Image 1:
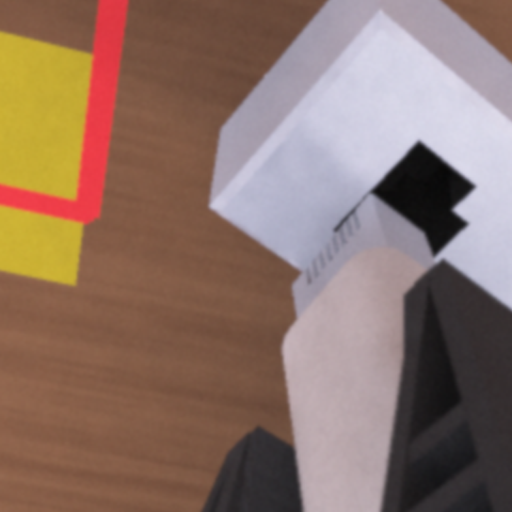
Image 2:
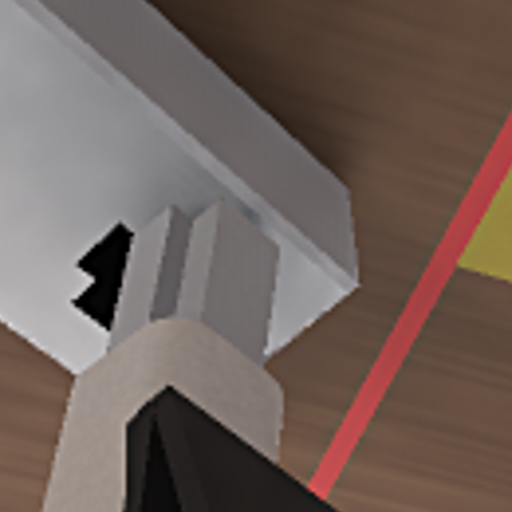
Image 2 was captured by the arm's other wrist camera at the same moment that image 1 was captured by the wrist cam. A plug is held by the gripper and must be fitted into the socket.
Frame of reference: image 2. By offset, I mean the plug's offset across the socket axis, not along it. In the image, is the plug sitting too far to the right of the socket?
Yes
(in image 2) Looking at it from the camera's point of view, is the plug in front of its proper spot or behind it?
front
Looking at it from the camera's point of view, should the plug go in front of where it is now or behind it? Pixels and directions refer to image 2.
behind
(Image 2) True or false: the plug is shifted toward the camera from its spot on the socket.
True
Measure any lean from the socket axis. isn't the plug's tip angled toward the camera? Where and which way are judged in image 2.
yes
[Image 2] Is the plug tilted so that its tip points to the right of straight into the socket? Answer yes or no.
yes
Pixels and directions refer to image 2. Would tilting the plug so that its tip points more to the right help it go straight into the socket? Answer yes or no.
no
